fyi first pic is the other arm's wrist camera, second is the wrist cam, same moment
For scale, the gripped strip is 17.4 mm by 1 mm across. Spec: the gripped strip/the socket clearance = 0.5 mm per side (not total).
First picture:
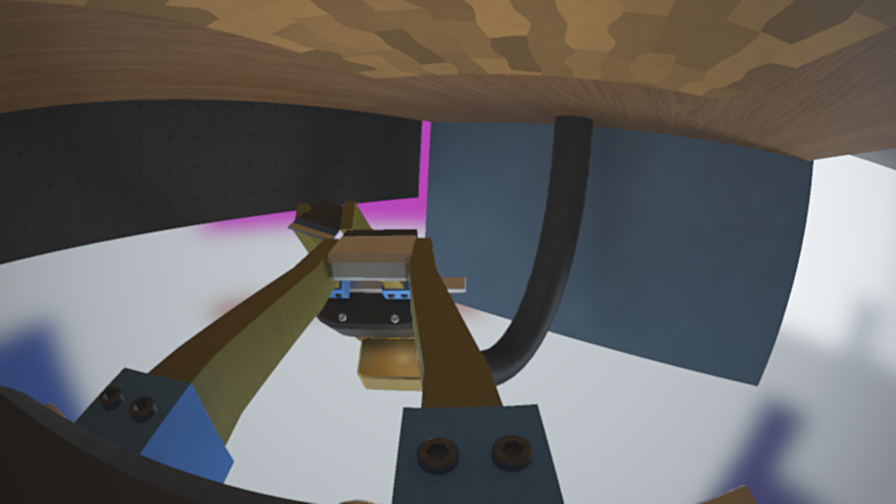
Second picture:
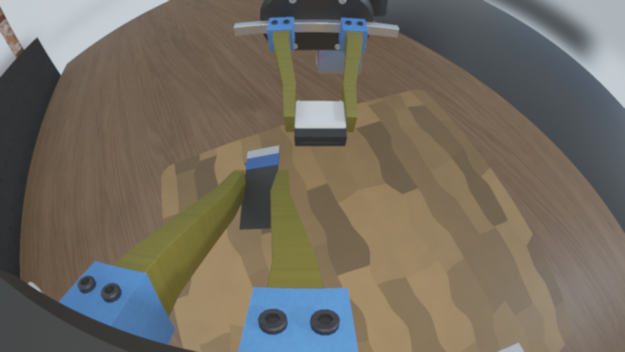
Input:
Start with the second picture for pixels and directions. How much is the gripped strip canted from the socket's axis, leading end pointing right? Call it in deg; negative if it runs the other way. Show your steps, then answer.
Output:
Leading end at (263, 149)
30 mm back along its center line: (257, 209)
If it were straight, that would be at (258, 208)
The difference has a component of 0.6 px left
At about 2.28 px/mm, that's 0.6 / 2.28 = 0.3 mm
Its back end leans asin(0.3 / 30) = 1° that way, so its leading end points right
Answer: 1
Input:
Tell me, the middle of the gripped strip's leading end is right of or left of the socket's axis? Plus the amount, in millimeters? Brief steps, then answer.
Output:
Leading end at (263, 149), socket at (320, 141)
Gap along the axis ≈ 2.8 mm
Pushed straight in, it lands at (264, 144)
Its miss has a component of 56.6 px left
Scale that way ≈ 2.08 px/mm
Offset = 56.6 / 2.08 = 27.2 mm
Answer: 27.2 mm left
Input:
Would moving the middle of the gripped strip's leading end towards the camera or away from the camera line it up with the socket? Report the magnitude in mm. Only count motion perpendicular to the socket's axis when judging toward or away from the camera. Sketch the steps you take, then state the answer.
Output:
The second picture: leading end at (263, 149), socket at (320, 141)
The first picture: leading end at (309, 234), socket at (381, 240)
Let g be the gap along the axis, d the offset away from the second picture's camera, and s the offset to the right in the second picture
s ≈ -27.1 mm
In the second picture it looks 2.6 mm out along the axis: 0.84 g + 0.54 d + 0.07 s = 2.6
In the first picture it looks -25.1 mm across the axis (right is positive): -0.54 d + 0.84 s = -25.1
Solving: g = 2.6 mm, d = 4.3 mm
Answer: 4.3 mm towards
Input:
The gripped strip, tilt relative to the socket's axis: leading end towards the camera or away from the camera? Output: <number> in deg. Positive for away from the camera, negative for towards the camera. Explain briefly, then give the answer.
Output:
Leading end at (263, 149)
30 mm back along its center line: (257, 209)
If it were straight, that would be at (258, 208)
The difference has a component of 0.5 px away from the camera
At about 0.75 px/mm, that's 0.5 / 0.75 = 0.7 mm
Its back end leans asin(0.7 / 30) = 1° that way, so its leading end points towards the camera
Answer: -1
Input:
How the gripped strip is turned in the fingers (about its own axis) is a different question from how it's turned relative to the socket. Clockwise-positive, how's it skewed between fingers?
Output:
-19°
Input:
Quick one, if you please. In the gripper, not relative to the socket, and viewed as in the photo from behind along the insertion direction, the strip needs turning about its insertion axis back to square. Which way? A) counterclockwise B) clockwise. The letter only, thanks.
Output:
B
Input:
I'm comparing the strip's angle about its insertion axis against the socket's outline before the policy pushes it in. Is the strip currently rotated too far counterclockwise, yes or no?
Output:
Yes.
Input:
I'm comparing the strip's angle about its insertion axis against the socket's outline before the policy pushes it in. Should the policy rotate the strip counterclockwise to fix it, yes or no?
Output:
No.
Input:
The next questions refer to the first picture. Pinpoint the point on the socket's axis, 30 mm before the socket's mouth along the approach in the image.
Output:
(393, 216)
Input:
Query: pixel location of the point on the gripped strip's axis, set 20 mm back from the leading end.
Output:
(325, 217)
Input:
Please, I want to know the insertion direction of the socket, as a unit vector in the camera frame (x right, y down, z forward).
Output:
[0.01, 0.37, -0.93]
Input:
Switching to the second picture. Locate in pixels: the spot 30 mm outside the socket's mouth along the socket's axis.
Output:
(321, 201)
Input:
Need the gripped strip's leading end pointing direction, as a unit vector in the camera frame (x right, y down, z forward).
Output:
[0.00, -0.91, 0.41]
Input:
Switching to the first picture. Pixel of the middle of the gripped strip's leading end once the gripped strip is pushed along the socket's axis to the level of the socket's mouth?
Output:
(306, 236)
